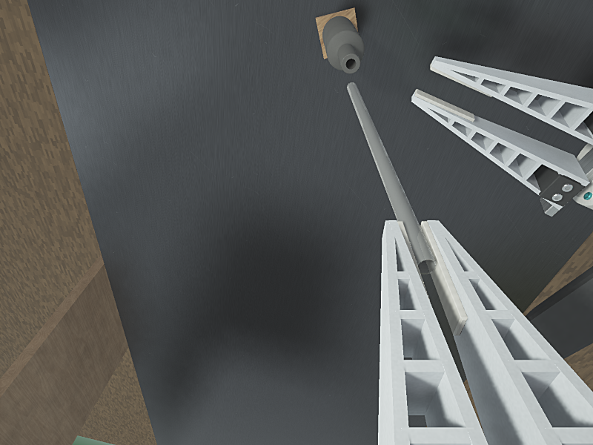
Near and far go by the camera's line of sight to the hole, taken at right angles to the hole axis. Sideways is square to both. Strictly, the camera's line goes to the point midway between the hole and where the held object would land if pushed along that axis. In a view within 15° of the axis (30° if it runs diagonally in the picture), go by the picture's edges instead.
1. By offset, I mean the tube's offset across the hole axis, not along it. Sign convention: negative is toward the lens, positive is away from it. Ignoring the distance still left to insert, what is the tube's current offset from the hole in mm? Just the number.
5

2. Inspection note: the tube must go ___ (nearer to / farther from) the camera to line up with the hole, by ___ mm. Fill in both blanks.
Nearer to, 5 mm

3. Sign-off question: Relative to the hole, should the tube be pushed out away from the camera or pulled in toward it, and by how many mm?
In toward the camera, 5 mm

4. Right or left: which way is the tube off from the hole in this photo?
It's off to the left.

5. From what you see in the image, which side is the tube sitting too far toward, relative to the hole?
The left

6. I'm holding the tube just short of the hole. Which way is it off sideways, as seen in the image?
Left.
